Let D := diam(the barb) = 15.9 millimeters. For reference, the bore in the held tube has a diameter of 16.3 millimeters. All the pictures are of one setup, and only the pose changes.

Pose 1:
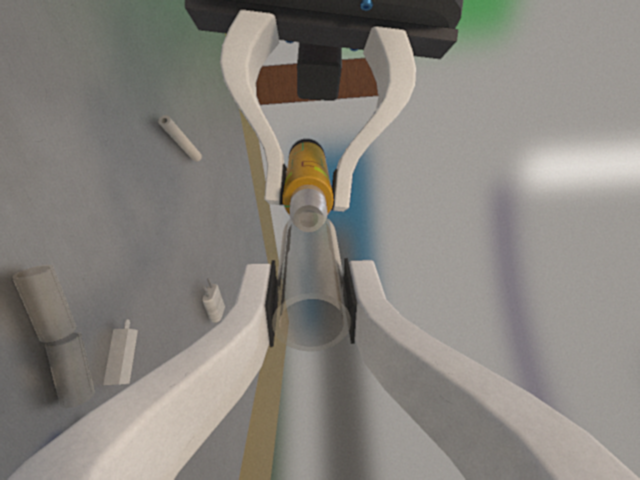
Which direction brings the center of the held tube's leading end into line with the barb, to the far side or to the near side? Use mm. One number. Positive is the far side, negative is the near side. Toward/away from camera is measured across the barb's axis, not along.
0
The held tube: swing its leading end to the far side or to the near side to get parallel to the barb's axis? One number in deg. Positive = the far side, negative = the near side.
0
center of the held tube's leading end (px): (309, 235)

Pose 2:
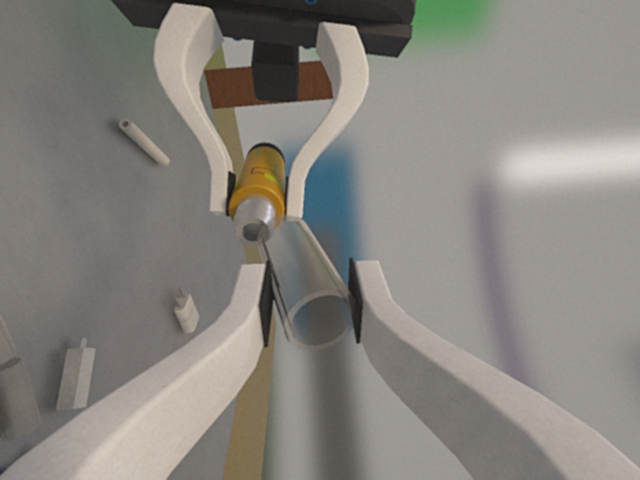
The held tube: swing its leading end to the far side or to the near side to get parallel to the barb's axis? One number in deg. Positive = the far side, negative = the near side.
-3
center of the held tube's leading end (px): (284, 238)

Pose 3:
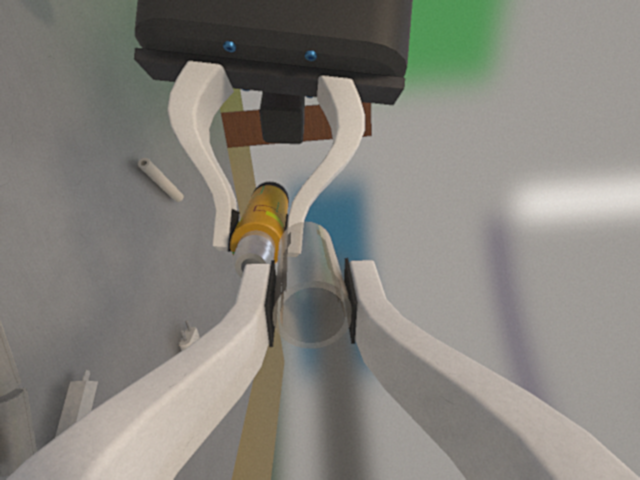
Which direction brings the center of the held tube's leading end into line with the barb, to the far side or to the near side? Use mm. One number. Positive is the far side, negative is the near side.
13
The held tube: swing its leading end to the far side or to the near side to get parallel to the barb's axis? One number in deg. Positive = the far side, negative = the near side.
-3
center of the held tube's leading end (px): (305, 246)

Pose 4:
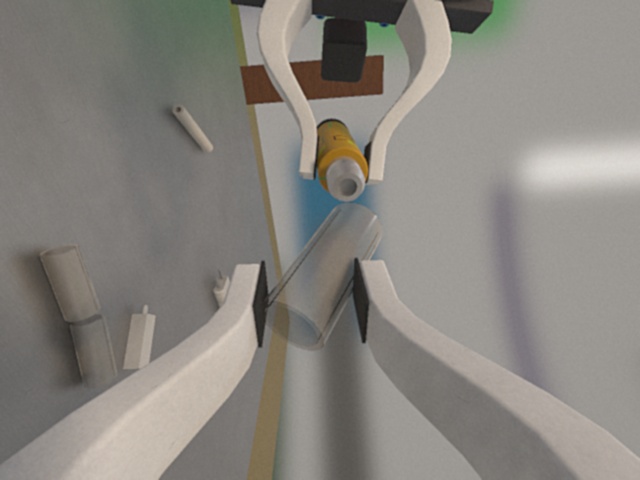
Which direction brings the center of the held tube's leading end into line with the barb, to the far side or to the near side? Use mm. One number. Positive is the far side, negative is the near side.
-5
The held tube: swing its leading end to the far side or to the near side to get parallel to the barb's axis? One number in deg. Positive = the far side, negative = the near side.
3
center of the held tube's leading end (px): (356, 225)

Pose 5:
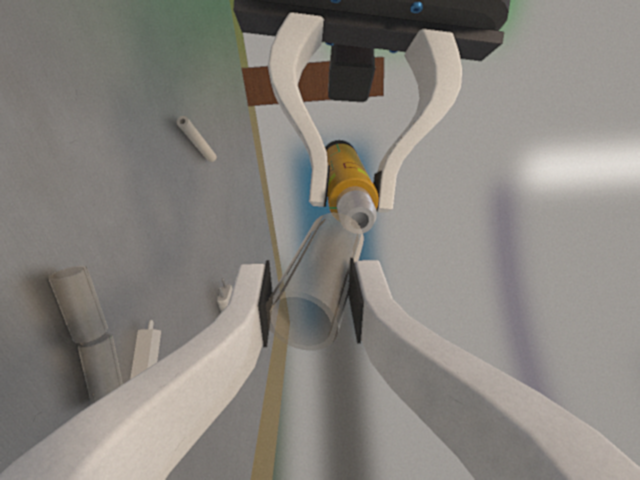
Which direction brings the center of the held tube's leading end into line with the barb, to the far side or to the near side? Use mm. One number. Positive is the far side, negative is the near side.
4
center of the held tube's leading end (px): (336, 236)

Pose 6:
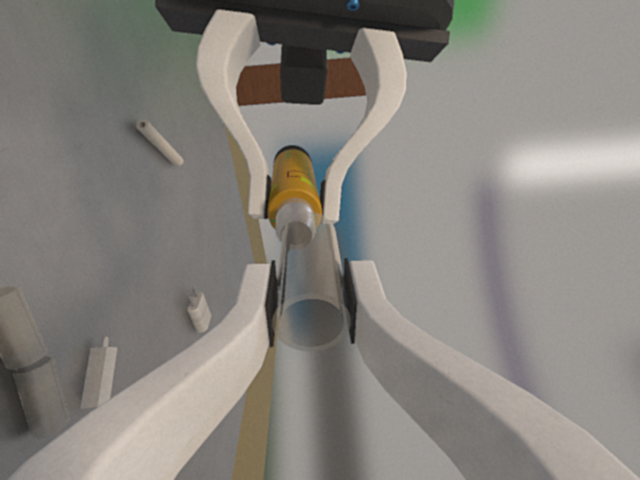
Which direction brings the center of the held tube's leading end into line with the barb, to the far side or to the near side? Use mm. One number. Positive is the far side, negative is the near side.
1
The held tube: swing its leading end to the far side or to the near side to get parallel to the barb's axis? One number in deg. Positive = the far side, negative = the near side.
0
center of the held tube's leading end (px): (309, 235)

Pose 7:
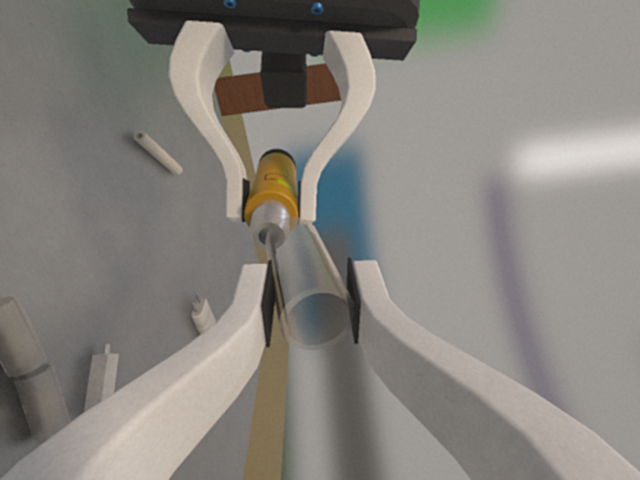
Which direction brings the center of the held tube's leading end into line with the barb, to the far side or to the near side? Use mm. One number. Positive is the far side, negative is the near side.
2
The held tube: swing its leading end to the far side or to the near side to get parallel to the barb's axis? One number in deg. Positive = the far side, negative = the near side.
-4
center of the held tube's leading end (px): (292, 241)

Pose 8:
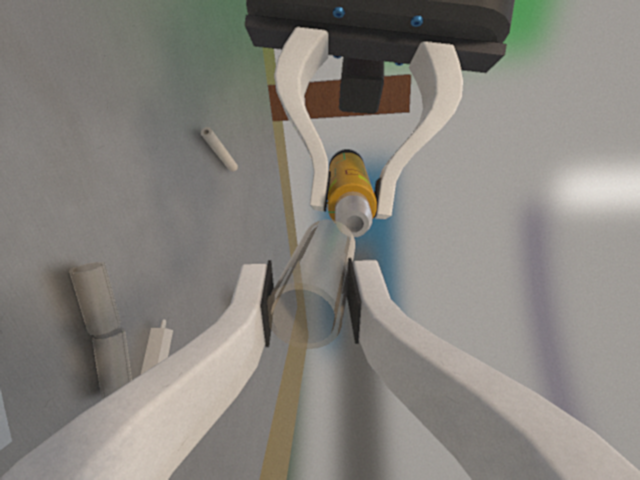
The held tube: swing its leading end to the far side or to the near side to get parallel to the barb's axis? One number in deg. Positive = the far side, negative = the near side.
-5
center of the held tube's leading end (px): (328, 244)
